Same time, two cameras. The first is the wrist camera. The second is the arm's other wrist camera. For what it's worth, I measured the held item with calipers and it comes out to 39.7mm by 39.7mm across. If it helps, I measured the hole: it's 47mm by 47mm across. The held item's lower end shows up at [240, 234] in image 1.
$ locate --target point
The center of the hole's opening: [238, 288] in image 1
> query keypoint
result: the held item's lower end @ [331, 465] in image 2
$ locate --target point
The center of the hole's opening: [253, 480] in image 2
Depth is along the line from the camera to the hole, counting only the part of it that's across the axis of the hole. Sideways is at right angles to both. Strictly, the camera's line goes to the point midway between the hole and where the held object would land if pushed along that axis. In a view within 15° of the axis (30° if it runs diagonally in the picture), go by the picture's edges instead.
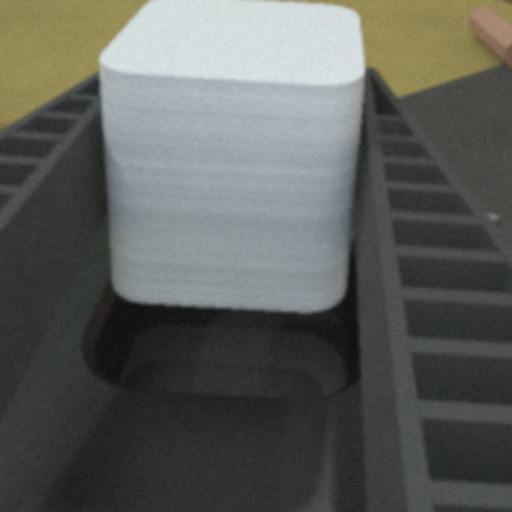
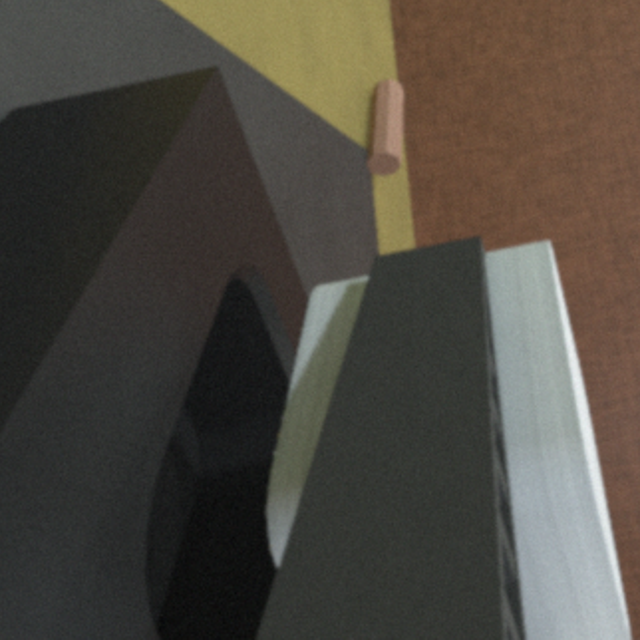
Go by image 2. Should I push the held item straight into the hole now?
Yes. It's lined up and straight, so push it straight in.

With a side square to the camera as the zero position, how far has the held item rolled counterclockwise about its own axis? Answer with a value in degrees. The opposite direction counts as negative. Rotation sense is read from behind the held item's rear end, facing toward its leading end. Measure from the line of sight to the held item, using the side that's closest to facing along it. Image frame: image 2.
-35

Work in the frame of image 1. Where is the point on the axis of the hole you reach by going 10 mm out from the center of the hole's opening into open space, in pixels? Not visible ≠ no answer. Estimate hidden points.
[239, 245]

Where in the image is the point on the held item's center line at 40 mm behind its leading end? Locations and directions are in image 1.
[244, 33]

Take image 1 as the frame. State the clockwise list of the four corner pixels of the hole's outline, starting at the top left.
[148, 212], [355, 225], [362, 393], [75, 376]

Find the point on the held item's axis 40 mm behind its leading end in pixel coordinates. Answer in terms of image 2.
[584, 418]

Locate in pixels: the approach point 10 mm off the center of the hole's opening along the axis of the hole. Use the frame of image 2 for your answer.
[315, 468]

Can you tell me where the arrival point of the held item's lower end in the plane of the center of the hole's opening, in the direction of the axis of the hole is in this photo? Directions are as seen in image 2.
[253, 479]

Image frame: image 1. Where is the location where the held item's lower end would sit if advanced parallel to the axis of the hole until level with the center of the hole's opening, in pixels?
[238, 288]
